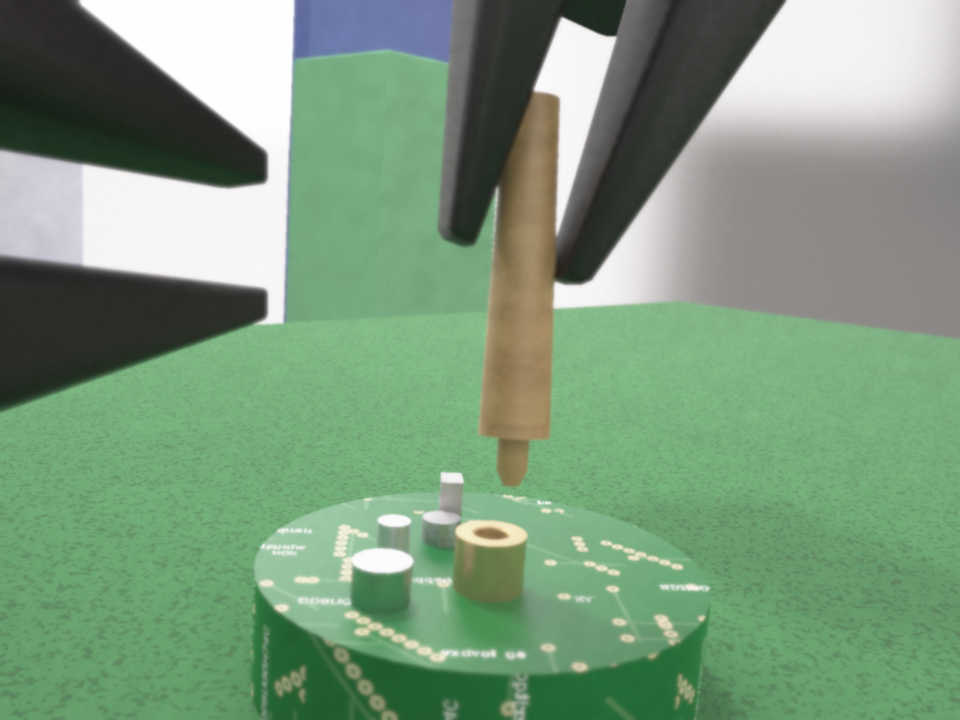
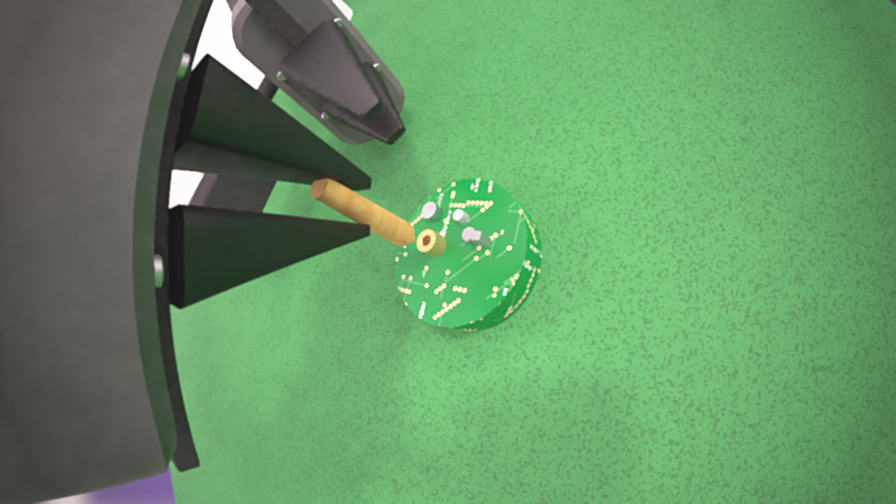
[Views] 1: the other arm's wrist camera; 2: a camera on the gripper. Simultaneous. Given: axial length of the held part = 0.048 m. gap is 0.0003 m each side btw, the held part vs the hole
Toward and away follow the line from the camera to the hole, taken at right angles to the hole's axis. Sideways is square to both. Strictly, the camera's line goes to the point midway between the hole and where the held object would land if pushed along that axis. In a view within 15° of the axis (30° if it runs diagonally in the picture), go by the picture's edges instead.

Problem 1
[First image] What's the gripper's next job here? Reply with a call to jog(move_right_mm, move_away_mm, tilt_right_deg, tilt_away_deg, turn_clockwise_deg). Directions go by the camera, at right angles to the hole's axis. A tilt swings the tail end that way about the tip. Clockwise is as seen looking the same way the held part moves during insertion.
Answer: jog(-2.0, 0.4, 1, -8, 0)
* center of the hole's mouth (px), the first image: (491, 533)
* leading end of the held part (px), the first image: (511, 485)
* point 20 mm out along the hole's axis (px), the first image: (502, 377)
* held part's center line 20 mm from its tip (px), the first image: (520, 325)
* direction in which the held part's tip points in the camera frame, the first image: [-0.06, 1.00, 0.02]
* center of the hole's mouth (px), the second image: (425, 240)
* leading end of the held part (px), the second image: (412, 239)
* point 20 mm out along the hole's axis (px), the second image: (390, 222)
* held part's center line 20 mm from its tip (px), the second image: (380, 221)
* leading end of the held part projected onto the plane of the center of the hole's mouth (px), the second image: (423, 245)
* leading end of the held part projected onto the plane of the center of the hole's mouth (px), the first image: (507, 535)
